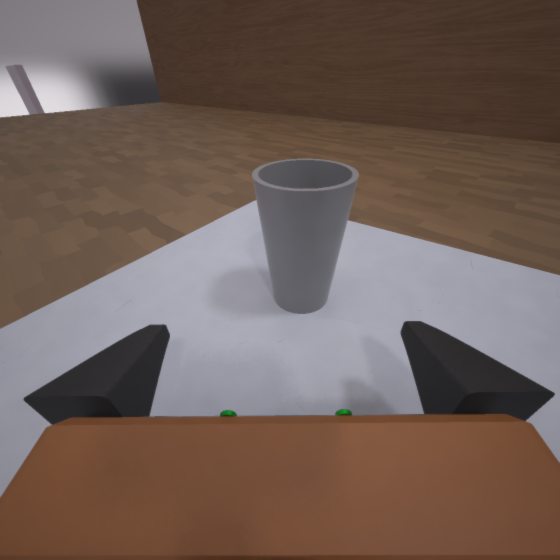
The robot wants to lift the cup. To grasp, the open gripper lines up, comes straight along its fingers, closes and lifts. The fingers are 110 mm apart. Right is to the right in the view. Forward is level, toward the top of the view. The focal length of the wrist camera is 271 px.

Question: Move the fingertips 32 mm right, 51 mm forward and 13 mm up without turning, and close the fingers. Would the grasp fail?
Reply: Yes

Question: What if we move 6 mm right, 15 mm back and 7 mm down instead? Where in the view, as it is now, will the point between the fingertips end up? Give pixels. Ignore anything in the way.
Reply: (297, 365)

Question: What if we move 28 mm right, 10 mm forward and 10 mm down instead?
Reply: (338, 326)
